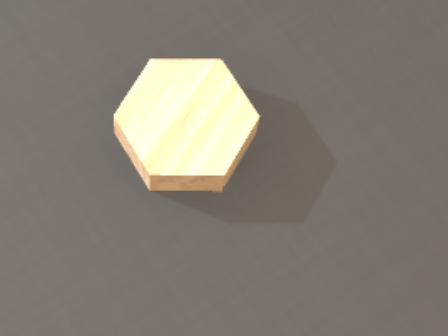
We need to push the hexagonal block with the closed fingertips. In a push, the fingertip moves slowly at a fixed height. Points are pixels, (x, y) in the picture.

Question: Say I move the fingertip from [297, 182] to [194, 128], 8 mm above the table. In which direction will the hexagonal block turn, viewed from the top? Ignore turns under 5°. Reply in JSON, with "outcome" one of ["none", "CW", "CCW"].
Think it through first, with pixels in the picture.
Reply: In the picture, it goes mostly left.
The center of mass is at [185, 124].
The push's line passes through the center of mass.
Pushing left, through the center of mass, slides it with almost no turn.
Answer: {"outcome": "none"}
